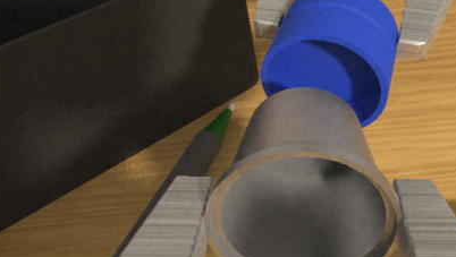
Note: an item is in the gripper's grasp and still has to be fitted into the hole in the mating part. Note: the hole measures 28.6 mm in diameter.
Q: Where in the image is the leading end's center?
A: (304, 134)
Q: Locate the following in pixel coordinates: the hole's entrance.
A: (322, 87)
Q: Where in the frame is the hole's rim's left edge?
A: (267, 68)
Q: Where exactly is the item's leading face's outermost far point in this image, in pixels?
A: (292, 176)
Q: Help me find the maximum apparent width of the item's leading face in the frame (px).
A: 112 px
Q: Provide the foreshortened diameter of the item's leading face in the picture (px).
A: 89 px
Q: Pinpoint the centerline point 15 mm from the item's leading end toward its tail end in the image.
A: (303, 181)
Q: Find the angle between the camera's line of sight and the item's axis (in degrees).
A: 37°
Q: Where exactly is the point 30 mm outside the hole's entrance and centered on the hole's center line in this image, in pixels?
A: (290, 183)
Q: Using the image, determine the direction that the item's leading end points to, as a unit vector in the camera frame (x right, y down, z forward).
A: [0.00, -0.53, 0.85]
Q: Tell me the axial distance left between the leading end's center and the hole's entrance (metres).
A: 0.0181 m
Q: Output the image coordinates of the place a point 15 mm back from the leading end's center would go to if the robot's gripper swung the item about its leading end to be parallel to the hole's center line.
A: (285, 189)
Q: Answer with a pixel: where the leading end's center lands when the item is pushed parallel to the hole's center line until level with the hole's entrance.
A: (322, 81)
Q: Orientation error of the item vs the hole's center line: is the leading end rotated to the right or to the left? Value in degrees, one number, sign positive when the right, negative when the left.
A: -11
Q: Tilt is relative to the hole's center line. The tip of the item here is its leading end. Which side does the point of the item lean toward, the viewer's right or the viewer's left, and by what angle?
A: The viewer's left, 11°
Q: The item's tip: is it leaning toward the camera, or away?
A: away
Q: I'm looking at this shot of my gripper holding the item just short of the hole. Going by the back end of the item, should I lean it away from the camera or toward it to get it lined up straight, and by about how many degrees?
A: Away from the camera, 13°
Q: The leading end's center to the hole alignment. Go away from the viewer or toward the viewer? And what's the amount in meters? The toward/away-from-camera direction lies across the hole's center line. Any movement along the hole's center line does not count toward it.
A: Away, 0.0018 m
